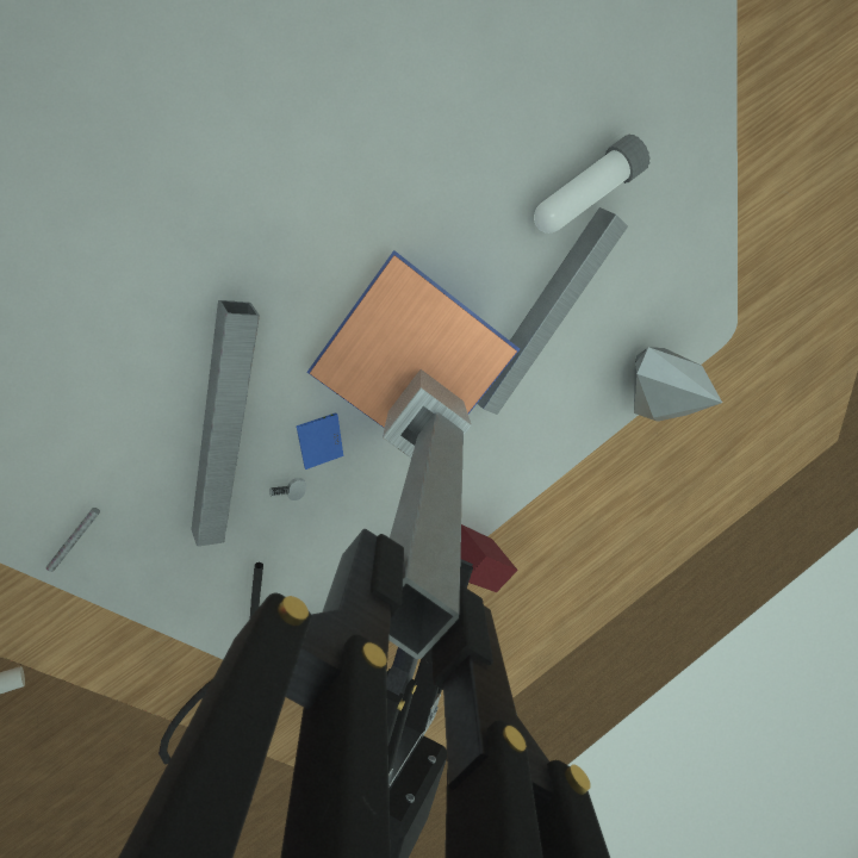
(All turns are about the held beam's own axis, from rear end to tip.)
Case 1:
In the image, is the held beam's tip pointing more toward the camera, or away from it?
away
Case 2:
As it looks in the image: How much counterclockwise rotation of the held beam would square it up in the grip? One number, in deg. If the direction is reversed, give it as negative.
0
